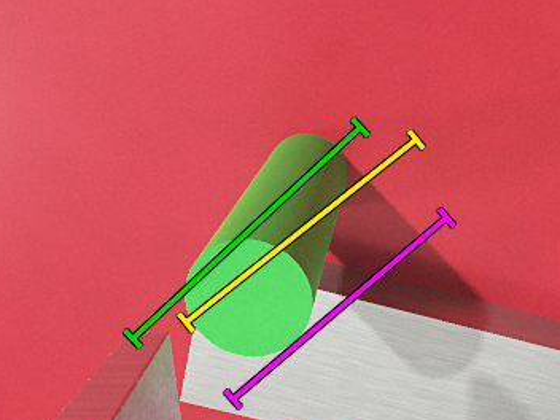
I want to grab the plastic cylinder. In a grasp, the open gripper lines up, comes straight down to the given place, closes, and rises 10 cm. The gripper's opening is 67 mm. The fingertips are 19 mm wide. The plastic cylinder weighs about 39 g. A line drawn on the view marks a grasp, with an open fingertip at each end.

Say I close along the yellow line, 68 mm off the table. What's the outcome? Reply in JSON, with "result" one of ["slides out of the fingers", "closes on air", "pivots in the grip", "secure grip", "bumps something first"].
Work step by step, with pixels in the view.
Open fingertips: (186, 322) and (416, 139)
Way in: clear.
The fingers overlap it by 28 mm from their tips.
Width at the pads: 25 mm
Once gripped, the pads press on it head-on.
Weight: about 39 g
Center of mass: (284, 221), 1 mm horizontally from the middle of where it's gripped
The pads can hold that.
Answer: {"result": "secure grip"}
